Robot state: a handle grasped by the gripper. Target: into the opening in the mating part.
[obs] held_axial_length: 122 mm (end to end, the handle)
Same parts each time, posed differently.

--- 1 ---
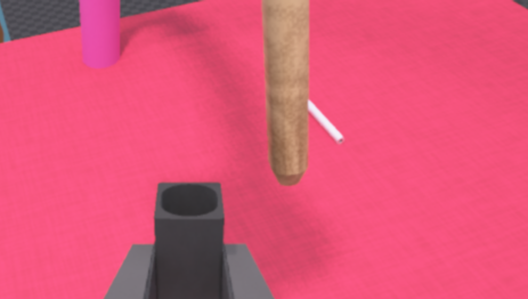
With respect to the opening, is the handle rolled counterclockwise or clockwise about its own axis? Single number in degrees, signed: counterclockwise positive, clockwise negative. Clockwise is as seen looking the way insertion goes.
1
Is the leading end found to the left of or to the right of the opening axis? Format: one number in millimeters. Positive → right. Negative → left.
23.6
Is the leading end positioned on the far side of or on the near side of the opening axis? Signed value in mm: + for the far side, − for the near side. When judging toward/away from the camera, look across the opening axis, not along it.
-12.1
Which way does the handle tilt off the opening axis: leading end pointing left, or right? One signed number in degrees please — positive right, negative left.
7
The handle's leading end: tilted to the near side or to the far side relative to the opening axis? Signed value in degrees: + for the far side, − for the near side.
4
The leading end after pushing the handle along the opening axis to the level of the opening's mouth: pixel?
(282, 224)

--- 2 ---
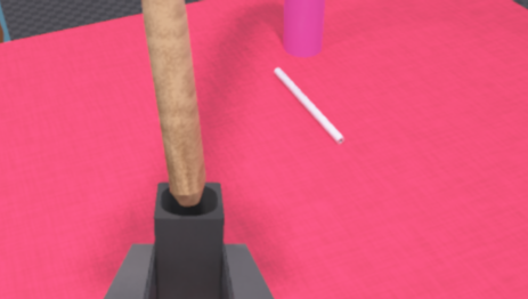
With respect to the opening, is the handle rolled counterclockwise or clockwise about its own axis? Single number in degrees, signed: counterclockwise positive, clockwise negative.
-9
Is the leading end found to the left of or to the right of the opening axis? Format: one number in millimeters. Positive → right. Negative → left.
0.3
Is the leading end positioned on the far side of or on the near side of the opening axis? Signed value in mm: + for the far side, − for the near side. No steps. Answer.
-6.4
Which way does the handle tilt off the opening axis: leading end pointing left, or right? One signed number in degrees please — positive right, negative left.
8
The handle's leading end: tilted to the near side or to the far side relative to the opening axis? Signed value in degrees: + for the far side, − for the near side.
-1
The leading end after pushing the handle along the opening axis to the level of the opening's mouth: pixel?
(190, 210)

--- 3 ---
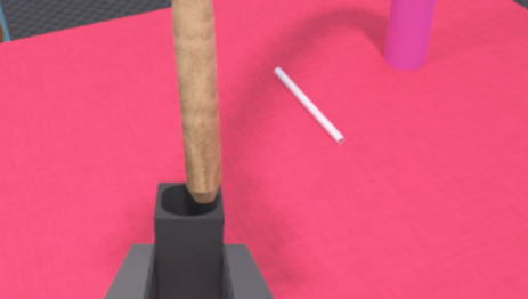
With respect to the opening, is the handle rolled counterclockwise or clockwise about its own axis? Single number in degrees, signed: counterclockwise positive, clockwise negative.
-11
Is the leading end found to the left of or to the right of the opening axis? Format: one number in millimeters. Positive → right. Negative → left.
4.2
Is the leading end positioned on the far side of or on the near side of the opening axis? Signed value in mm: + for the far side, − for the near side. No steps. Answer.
-2.6
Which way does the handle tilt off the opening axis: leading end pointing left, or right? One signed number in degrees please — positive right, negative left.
5
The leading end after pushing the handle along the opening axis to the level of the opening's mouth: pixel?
(205, 203)

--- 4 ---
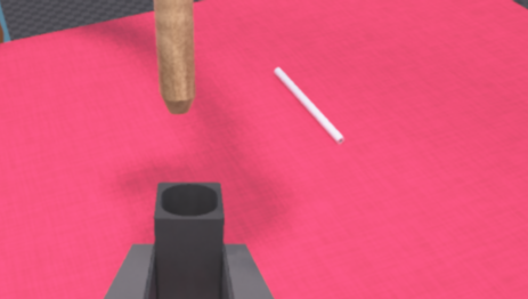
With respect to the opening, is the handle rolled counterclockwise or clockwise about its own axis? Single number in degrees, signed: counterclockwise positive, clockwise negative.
10
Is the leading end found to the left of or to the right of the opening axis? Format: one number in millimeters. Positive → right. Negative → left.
-2.8
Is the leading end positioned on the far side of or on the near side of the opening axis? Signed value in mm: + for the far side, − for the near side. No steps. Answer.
4.2
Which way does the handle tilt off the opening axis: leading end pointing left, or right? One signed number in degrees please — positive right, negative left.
2
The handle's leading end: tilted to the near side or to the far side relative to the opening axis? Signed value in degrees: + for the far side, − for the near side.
0
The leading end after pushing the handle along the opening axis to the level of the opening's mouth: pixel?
(178, 192)

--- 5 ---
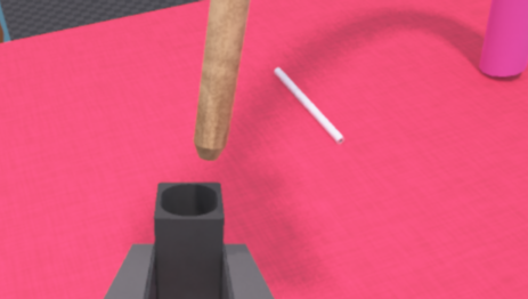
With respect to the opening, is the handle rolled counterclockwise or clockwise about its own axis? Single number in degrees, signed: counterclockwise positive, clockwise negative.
-9
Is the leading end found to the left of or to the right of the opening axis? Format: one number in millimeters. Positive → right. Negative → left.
4.8
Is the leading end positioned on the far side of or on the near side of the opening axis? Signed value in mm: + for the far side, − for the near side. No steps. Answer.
-0.1
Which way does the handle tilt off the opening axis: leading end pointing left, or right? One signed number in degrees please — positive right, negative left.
-6
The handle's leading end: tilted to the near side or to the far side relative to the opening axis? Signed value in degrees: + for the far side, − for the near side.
1
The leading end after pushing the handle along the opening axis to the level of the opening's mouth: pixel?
(207, 199)

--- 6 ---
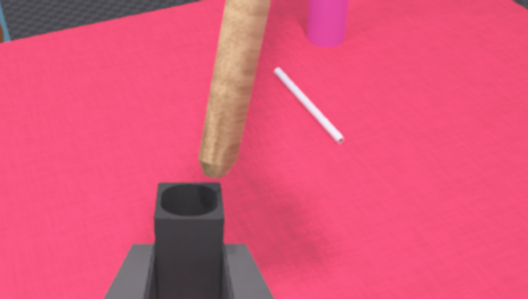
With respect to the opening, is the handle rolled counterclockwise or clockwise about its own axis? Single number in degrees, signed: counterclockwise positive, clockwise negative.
-30
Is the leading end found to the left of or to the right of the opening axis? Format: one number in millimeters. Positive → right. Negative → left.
6.6
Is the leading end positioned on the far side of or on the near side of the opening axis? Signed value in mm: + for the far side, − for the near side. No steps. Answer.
3.6
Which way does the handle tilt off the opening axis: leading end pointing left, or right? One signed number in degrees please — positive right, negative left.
-9
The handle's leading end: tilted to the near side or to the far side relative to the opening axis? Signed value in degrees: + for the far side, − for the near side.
-7
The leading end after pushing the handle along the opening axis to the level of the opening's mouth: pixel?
(214, 193)

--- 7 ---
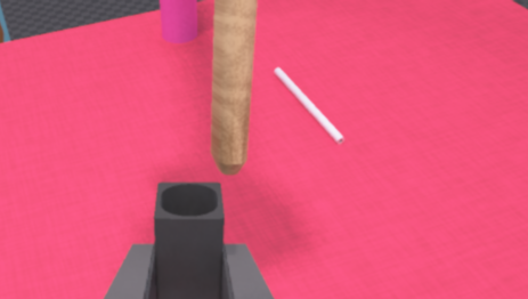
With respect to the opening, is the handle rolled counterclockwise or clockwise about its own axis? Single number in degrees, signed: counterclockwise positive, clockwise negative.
17
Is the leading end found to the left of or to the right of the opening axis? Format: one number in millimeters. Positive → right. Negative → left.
10.1
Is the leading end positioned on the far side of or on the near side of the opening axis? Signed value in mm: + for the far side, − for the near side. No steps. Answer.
10.5
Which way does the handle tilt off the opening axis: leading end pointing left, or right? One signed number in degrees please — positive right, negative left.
0
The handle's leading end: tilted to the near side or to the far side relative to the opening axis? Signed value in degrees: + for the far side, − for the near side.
0
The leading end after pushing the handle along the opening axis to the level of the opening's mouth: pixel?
(227, 183)

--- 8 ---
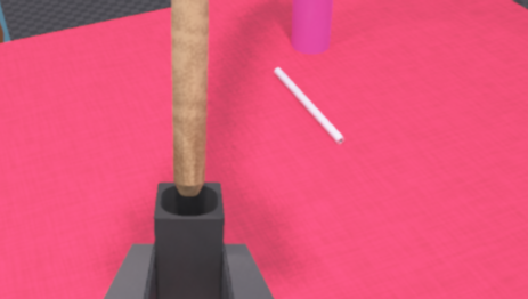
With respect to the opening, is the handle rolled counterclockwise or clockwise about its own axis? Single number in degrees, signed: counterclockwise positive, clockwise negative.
0
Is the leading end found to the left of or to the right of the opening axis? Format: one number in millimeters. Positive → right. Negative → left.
0.0
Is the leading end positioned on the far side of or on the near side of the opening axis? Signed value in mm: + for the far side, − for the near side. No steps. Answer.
0.0
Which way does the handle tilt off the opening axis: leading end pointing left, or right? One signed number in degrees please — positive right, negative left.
0
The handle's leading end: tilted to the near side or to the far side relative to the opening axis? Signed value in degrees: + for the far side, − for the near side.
0
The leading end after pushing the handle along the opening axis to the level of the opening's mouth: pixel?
(189, 199)
